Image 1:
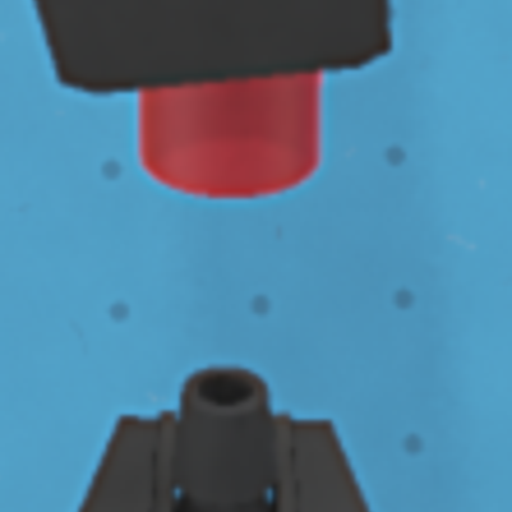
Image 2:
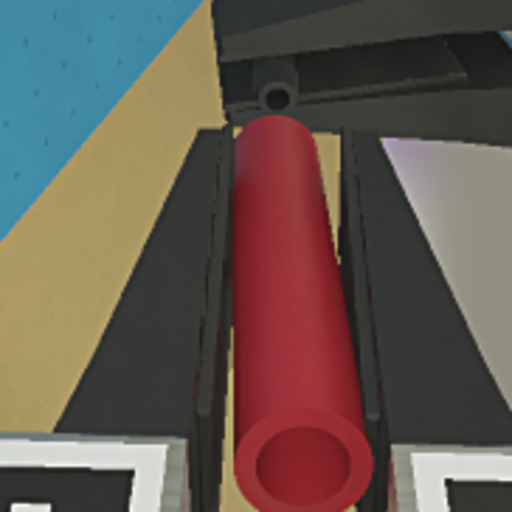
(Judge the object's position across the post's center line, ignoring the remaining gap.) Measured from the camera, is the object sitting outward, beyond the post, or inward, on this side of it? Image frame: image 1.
Outward
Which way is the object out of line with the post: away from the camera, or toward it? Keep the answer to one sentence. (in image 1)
It is out of line away from the camera.
